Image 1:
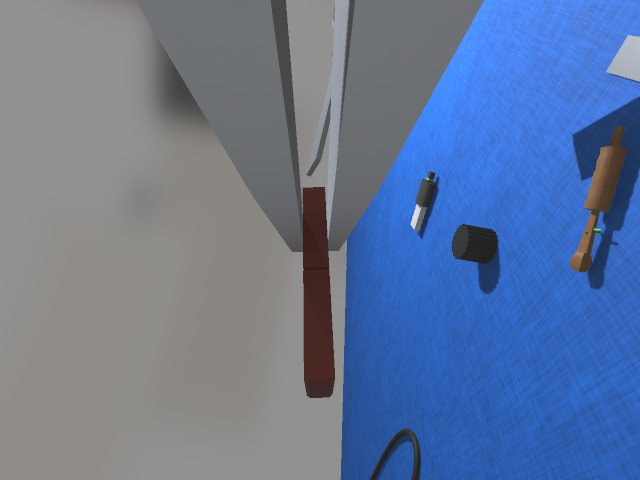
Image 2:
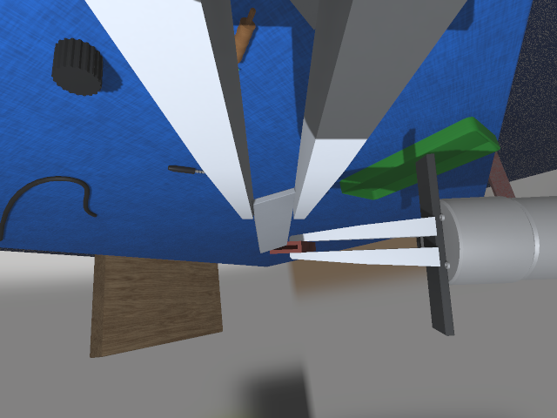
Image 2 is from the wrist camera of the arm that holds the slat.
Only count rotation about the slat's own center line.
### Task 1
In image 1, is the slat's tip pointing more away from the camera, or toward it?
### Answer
toward

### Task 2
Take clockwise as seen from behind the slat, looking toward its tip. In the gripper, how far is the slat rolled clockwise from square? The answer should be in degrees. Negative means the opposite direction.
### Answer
-18

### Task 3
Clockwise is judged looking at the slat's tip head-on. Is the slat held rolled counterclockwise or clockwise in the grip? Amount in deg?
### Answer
clockwise, 18°

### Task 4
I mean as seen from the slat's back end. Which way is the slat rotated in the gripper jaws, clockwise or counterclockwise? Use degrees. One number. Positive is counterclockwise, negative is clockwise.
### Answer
18

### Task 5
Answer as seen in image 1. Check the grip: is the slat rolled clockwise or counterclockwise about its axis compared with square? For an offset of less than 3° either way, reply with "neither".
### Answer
clockwise
